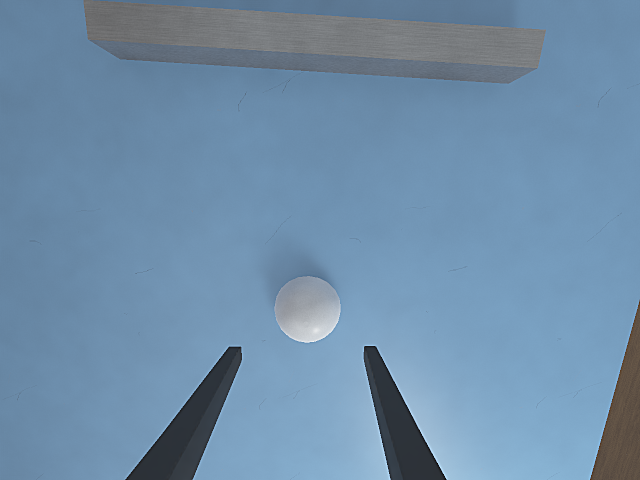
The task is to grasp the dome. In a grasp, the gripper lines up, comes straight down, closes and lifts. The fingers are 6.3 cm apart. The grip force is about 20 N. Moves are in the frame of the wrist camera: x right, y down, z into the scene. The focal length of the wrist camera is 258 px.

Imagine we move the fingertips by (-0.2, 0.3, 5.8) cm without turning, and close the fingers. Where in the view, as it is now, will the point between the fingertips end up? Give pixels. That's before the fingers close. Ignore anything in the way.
(305, 323)

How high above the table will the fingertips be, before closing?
2.1 cm

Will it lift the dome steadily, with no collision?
No.

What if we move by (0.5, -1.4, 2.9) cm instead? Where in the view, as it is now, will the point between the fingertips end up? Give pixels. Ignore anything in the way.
(314, 309)
